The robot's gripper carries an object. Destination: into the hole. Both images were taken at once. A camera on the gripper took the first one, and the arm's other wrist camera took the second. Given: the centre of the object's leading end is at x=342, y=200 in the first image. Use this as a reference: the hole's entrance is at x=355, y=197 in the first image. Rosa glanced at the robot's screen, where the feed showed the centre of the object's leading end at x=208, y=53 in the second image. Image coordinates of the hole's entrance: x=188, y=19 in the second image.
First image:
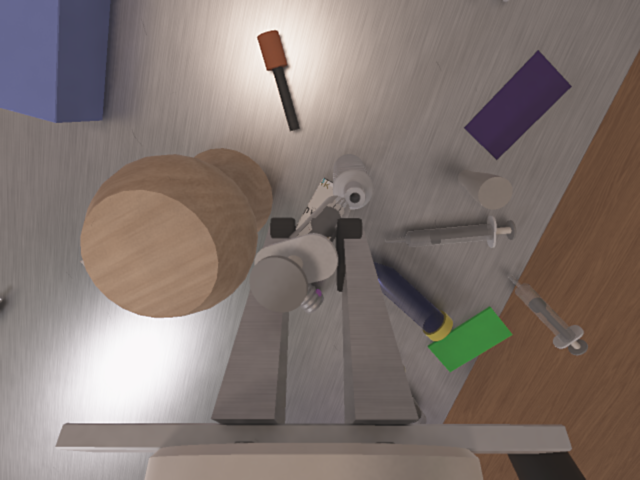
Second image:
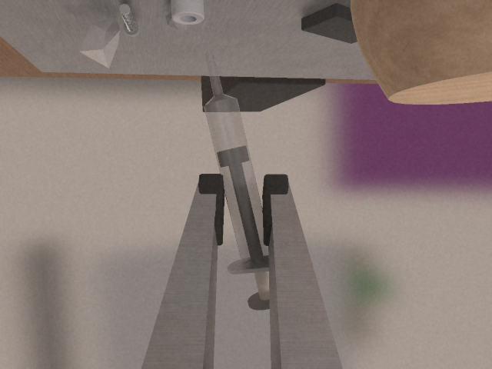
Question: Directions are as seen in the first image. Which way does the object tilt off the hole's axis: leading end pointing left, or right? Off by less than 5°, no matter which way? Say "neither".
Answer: Right
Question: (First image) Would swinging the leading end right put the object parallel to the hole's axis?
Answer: No
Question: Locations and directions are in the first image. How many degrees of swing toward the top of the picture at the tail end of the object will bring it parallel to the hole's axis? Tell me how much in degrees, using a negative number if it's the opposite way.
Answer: -1
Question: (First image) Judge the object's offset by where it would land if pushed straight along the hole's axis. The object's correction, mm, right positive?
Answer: 6.9 mm
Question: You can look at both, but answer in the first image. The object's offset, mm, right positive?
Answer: -6.9 mm
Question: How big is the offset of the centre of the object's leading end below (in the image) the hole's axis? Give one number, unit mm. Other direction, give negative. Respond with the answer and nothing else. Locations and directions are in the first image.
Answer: -1.6
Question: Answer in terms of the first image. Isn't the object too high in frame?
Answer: Yes
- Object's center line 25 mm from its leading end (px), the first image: x=333, y=212
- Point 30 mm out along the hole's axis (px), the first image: x=358, y=212
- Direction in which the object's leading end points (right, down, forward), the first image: [0.23, -0.30, 0.92]
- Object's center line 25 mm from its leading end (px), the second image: x=224, y=118
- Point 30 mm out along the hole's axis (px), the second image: x=192, y=101
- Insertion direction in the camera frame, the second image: [-0.04, -1.00, -0.09]
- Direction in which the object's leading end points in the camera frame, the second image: [-0.23, -0.97, -0.10]
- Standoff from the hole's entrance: 12.2 mm
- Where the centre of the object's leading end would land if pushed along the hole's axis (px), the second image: x=207, y=19
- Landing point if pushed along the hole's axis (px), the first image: x=342, y=194
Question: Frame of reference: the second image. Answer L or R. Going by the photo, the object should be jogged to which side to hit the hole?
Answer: L
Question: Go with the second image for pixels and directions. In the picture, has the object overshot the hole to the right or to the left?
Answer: It has overshot to the right.
